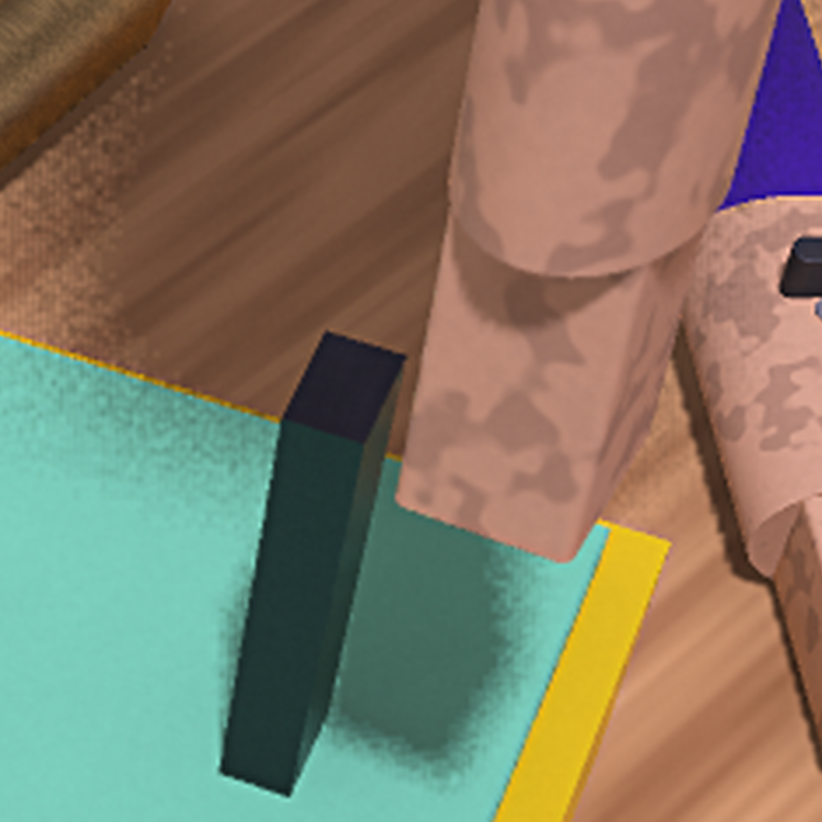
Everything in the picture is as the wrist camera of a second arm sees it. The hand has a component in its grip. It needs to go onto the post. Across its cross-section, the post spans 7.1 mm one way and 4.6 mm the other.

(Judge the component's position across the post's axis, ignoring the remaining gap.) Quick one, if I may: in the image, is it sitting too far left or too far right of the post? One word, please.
right
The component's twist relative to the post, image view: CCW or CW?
CW
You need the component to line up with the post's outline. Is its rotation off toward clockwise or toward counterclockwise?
It's off toward clockwise.
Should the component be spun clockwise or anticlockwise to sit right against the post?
anticlockwise
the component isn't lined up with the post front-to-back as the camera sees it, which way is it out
forward, toward the camera
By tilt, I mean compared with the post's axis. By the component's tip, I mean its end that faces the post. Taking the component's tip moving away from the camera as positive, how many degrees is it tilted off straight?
-5°
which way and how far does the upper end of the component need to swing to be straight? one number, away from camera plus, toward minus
-5°
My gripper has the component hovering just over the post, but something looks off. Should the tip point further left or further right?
Further left.
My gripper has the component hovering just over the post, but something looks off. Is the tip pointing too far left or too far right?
Too far right.
